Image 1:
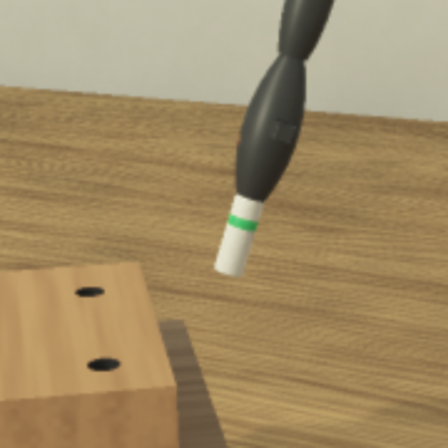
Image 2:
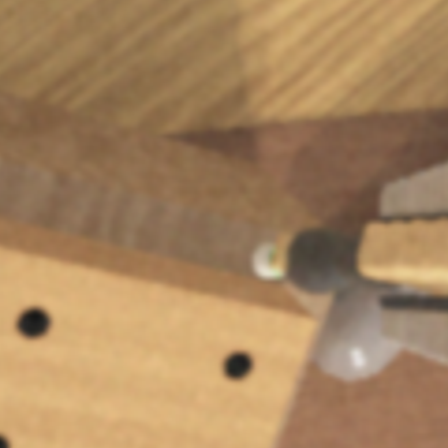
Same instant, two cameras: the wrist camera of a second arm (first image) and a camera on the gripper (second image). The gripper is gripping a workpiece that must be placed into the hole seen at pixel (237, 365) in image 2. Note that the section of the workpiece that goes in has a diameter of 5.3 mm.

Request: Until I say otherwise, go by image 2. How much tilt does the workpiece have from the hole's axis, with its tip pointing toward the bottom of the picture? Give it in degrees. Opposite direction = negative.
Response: +19.5
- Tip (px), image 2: (267, 260)
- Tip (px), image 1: (228, 272)
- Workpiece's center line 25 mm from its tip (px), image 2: (317, 260)
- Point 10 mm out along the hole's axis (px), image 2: (253, 388)
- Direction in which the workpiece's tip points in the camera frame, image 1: [-0.27, 0.92, 0.30]
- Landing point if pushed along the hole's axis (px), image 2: (245, 235)
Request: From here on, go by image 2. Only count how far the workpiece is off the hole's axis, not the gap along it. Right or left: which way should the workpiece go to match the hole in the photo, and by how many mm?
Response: Left, 2.3 mm
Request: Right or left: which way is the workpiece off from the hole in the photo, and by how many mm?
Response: Right, 2.3 mm
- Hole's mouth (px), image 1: (103, 364)
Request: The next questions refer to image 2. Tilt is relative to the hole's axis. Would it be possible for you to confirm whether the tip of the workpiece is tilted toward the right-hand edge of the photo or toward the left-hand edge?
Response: It is tilted toward the left-hand edge.
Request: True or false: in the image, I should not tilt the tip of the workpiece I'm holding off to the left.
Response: True
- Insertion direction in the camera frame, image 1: [0.04, 0.90, 0.44]
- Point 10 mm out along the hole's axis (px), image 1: (100, 312)
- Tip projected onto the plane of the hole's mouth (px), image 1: (229, 339)
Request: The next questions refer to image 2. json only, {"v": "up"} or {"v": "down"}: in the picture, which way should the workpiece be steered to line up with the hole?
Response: {"v": "down"}
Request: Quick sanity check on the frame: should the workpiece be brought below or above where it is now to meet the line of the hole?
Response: Below
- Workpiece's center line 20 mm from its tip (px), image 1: (260, 165)
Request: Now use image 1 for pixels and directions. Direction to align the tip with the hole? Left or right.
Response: Left
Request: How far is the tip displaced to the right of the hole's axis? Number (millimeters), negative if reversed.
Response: +23.1
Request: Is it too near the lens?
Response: No
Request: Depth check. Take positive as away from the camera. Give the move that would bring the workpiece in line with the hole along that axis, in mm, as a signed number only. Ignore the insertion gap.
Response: -9.4
